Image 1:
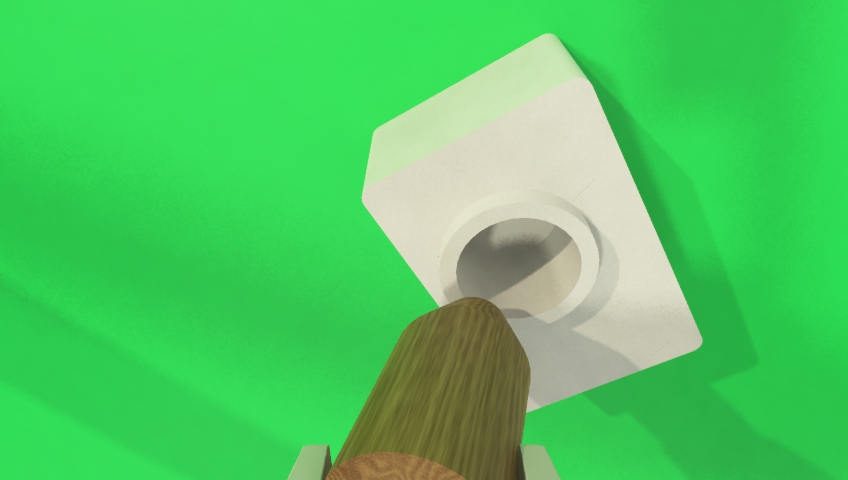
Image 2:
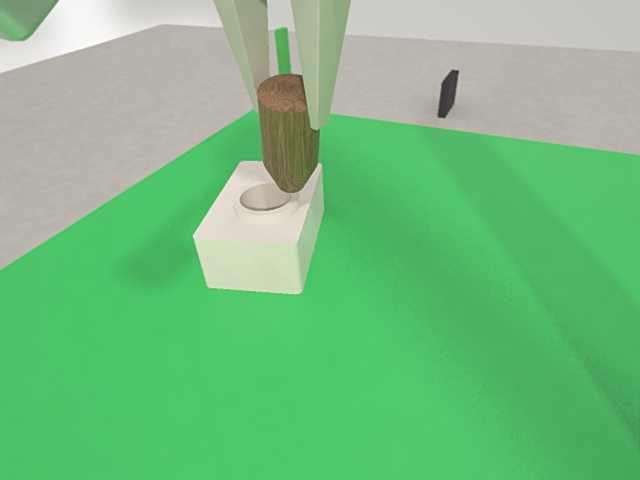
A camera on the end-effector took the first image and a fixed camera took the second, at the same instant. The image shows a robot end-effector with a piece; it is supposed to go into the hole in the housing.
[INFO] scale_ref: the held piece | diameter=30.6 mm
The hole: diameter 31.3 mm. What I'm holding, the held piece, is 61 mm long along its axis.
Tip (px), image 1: x=474, y=325
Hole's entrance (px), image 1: x=518, y=271
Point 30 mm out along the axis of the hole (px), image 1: x=538, y=357
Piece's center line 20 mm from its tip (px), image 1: x=459, y=373
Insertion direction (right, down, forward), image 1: [0.00, -0.55, 0.83]
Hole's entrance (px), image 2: x=265, y=196
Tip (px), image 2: x=291, y=182
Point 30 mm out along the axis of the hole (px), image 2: x=259, y=150
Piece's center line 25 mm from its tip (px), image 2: x=290, y=150
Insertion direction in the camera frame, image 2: [0.05, 0.79, 0.61]
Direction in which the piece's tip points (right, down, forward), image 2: [-0.04, 0.59, 0.80]
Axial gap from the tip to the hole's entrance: 7.6 mm
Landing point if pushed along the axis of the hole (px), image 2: x=292, y=194
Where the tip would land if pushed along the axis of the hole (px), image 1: x=472, y=305
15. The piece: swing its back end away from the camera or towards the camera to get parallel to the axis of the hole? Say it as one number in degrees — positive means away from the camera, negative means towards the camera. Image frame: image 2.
+17
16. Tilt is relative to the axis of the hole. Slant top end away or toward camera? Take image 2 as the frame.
away
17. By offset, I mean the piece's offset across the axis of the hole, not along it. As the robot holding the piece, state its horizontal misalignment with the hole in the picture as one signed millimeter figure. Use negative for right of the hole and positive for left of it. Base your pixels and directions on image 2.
-15.7 mm
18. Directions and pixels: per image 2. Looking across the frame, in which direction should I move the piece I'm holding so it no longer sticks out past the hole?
To the left.
